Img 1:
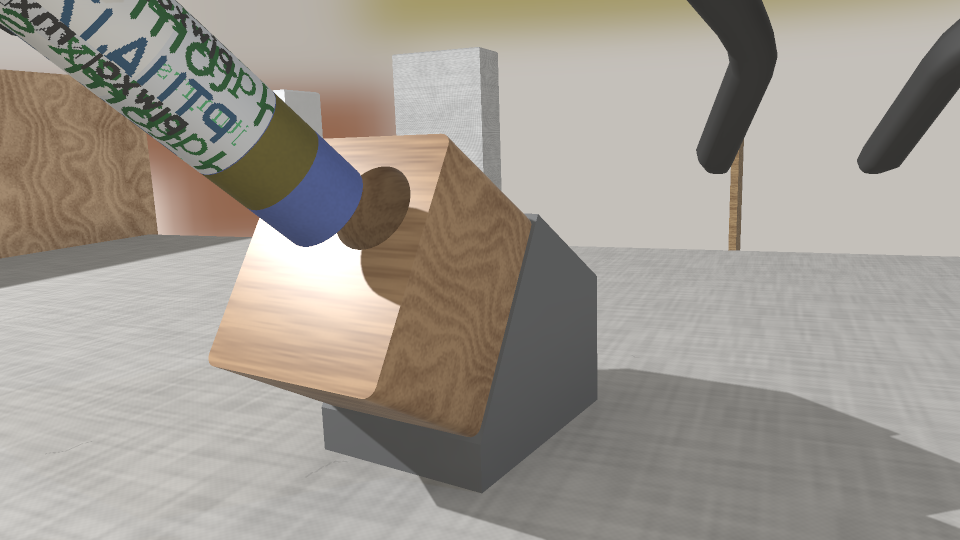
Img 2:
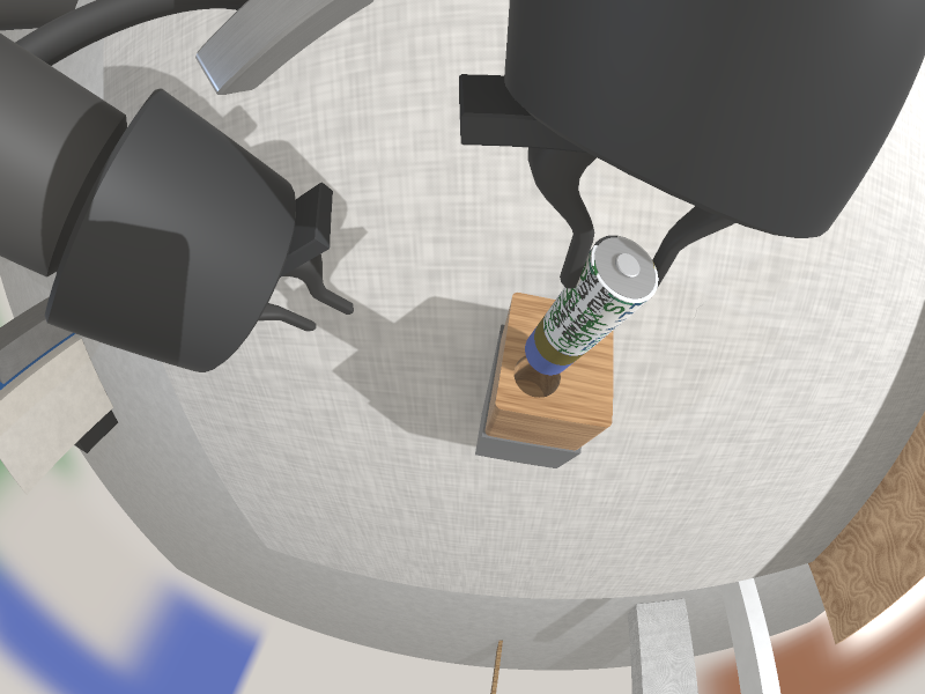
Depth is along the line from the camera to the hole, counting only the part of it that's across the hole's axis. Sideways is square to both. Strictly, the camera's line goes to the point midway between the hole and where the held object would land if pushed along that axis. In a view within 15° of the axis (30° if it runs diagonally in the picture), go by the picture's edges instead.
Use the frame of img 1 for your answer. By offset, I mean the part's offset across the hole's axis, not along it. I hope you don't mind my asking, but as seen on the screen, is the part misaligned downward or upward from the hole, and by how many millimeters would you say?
Downward, 5.9 mm
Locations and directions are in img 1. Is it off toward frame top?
No
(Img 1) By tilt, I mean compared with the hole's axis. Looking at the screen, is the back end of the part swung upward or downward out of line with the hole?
upward
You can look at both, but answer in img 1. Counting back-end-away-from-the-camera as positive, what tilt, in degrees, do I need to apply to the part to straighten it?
-8 degrees
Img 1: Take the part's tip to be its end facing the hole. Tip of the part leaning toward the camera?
Yes
